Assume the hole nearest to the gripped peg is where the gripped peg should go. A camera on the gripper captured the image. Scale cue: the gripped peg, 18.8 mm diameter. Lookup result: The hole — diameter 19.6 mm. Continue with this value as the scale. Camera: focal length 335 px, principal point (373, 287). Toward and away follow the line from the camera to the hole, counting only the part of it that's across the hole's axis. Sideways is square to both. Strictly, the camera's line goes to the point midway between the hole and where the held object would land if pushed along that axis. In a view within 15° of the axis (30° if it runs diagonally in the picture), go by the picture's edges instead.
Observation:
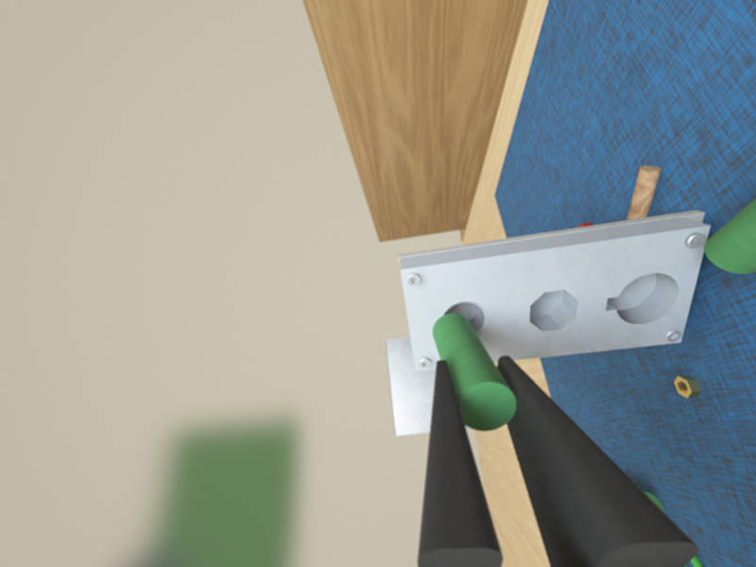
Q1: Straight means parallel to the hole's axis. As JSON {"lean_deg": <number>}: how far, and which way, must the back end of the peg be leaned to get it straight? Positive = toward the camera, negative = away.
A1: {"lean_deg": -7}

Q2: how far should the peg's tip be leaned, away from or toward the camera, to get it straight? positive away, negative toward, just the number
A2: -7°

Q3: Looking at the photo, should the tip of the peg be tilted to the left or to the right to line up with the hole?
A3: To the right.

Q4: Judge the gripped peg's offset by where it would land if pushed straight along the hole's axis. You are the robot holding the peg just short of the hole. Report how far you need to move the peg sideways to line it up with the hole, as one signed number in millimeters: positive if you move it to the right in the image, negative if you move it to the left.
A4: +7.5 mm
